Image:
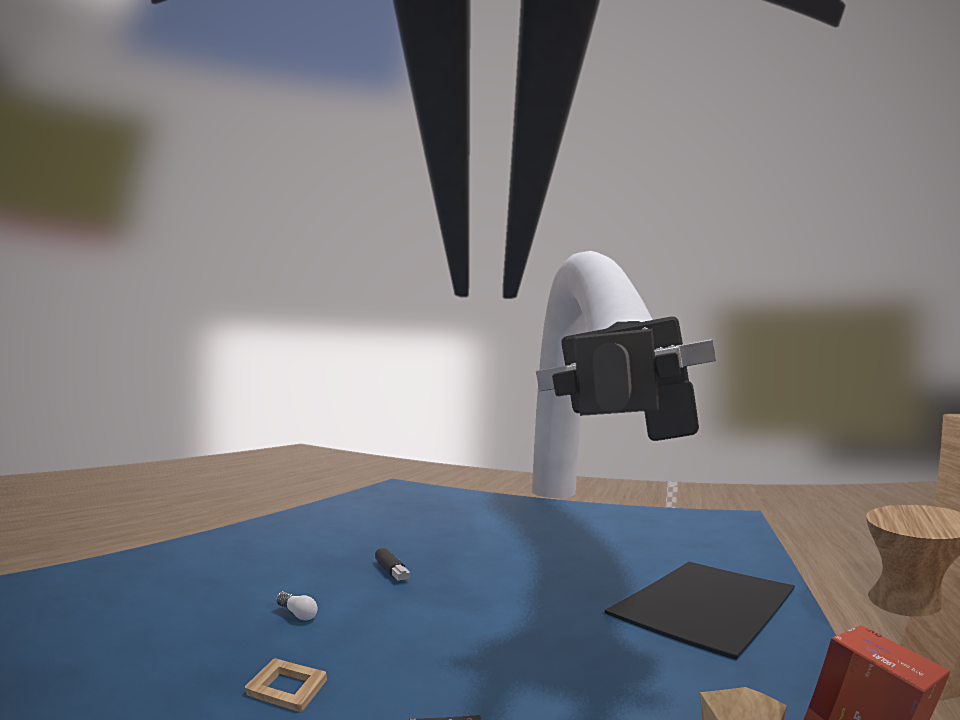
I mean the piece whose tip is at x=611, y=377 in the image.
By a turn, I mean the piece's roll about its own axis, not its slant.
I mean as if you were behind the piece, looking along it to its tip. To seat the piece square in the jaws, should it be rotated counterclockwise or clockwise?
clockwise

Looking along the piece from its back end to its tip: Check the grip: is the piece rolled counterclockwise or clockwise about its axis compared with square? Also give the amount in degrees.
5° counterclockwise

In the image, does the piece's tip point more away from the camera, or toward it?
toward
